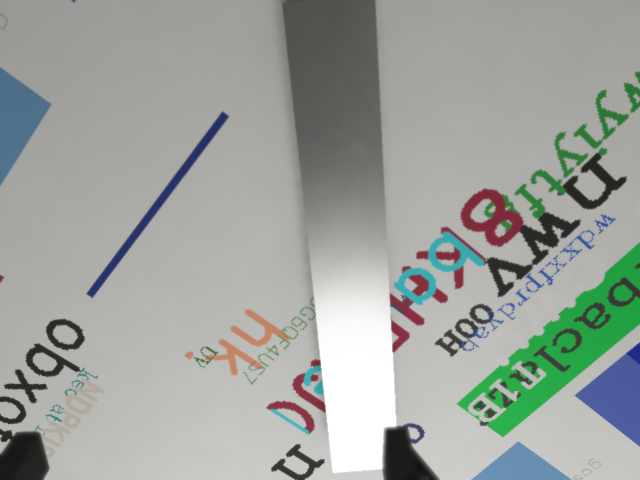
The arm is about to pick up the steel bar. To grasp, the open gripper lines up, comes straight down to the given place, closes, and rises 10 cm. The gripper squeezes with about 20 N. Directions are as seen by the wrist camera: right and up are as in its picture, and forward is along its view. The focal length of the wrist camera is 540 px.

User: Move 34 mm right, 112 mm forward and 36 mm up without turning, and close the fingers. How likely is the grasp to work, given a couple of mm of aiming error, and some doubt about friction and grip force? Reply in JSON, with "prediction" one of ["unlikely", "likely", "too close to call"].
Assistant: {"prediction": "likely"}

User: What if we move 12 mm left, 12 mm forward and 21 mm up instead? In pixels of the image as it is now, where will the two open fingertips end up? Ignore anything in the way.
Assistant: (22, 343) and (327, 339)
